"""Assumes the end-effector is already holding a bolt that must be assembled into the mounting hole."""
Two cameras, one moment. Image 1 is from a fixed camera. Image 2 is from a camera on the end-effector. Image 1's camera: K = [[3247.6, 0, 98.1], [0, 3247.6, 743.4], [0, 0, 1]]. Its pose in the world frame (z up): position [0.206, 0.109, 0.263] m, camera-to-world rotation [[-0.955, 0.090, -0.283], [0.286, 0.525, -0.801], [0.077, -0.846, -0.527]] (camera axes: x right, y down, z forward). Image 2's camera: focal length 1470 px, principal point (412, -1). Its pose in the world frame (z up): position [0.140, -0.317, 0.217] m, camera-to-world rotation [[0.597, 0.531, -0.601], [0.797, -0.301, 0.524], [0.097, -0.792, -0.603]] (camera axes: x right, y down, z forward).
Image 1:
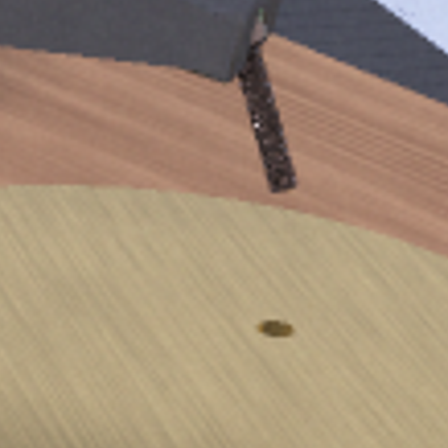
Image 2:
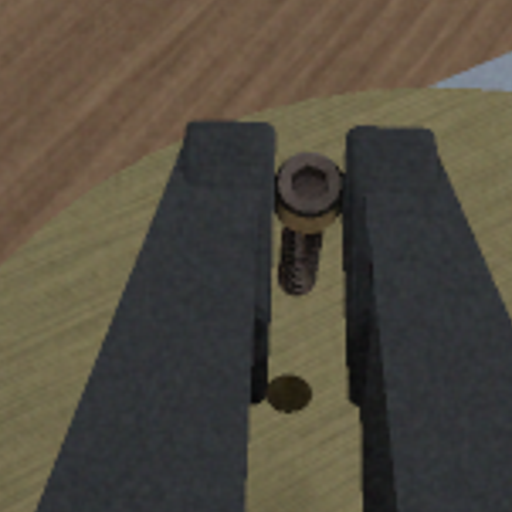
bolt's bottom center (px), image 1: (284, 188)
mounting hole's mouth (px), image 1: (275, 329)
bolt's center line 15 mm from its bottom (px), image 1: (253, 78)
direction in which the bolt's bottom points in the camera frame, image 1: [0.29, 0.86, 0.41]
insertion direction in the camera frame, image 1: [-0.08, 0.85, 0.53]
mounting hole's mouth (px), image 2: (288, 393)
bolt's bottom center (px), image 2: (296, 278)
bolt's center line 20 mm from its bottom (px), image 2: (307, 201)
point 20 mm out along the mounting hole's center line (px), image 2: (297, 268)
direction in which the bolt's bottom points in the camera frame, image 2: [-0.11, 0.51, 0.85]
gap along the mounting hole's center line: 20 mm
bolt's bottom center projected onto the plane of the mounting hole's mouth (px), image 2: (287, 400)
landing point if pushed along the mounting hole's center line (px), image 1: (268, 327)

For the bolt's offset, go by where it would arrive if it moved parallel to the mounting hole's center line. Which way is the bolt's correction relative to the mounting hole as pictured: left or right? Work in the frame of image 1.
Right

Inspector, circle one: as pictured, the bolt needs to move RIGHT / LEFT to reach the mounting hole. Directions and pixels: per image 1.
Right

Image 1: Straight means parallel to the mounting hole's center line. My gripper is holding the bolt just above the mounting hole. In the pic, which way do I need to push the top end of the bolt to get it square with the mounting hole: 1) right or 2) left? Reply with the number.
1

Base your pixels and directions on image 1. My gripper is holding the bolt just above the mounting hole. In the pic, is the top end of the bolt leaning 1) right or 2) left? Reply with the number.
2
